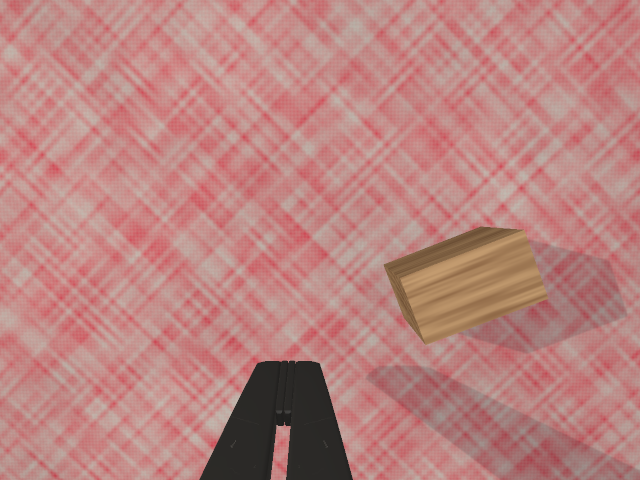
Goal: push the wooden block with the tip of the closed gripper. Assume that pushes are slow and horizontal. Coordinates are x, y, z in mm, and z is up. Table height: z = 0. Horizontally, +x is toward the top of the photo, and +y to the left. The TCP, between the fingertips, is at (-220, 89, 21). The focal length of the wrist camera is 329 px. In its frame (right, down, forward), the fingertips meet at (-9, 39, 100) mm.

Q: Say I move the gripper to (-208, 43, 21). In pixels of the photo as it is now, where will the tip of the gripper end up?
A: (440, 328)

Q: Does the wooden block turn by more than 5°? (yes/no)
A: yes

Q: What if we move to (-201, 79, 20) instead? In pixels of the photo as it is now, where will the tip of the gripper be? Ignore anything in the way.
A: (321, 304)

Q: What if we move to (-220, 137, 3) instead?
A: (161, 343)
